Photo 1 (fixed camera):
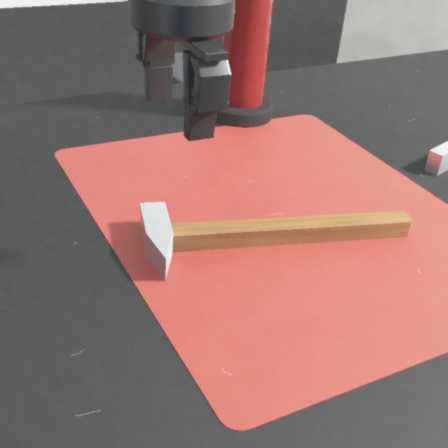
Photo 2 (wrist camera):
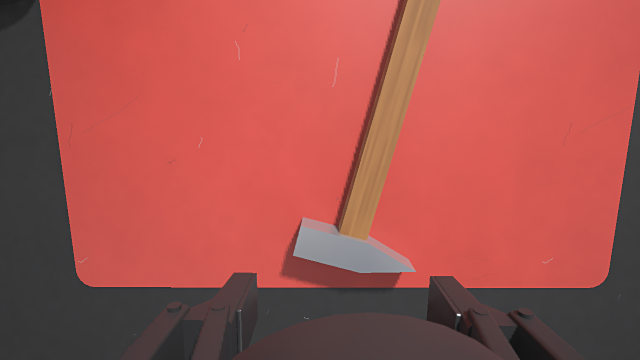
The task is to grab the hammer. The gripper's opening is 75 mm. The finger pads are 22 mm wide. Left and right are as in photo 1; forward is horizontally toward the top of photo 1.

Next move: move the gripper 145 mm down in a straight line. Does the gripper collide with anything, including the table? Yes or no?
Yes
